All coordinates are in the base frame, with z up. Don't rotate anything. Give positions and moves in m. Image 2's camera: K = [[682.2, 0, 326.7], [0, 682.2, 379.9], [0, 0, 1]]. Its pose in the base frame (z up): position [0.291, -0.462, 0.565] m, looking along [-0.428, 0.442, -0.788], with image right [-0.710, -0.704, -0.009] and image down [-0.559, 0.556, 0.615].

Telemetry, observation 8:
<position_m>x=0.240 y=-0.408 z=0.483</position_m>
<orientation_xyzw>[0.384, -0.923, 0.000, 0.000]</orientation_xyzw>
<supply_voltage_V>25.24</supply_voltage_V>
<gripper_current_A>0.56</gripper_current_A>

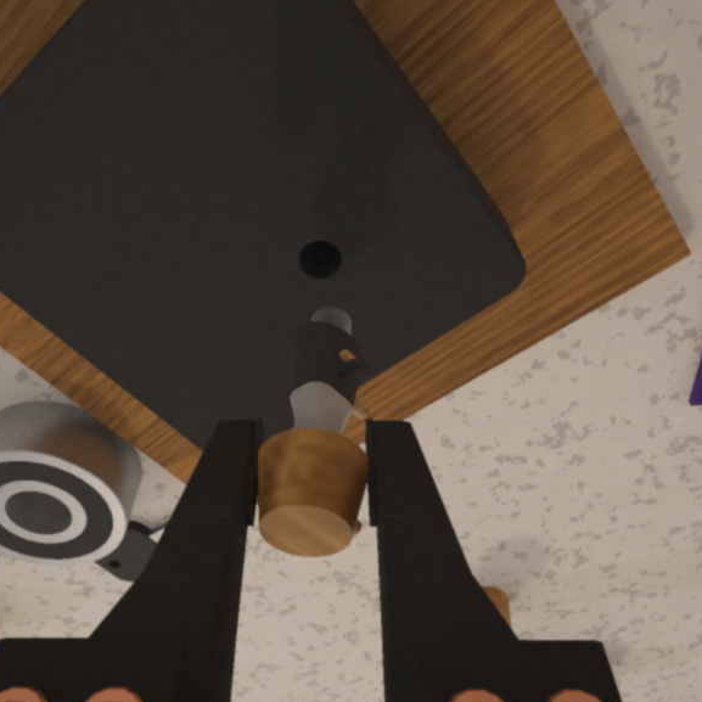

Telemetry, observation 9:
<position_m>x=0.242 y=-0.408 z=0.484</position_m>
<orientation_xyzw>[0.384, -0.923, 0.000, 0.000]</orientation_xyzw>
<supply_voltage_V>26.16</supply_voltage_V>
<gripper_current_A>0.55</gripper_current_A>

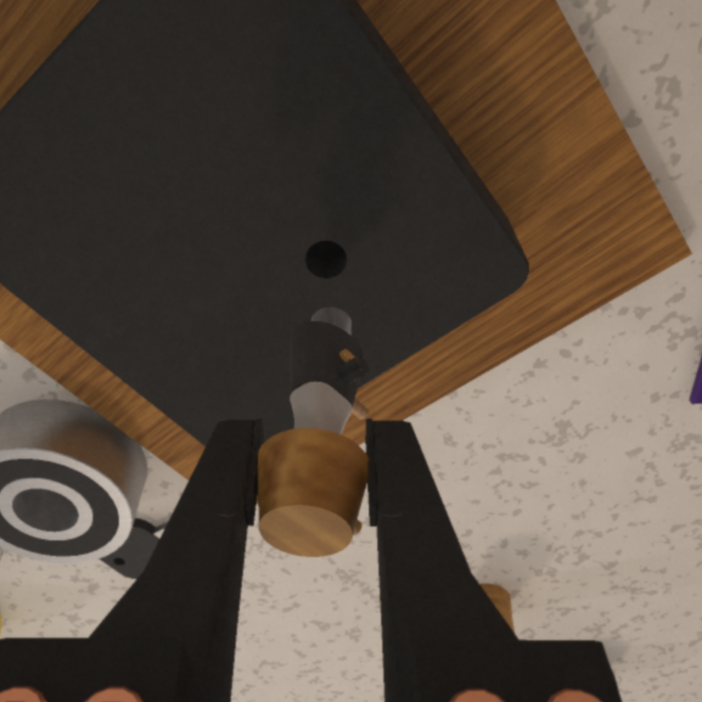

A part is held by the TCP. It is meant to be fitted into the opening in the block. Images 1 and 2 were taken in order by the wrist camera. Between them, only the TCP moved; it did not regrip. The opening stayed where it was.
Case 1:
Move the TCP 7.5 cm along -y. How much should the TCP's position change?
x=0.000 y=-0.075 z=0.000
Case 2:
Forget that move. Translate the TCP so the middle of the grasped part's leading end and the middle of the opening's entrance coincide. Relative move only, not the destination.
x=0.005 y=-0.004 z=-0.012
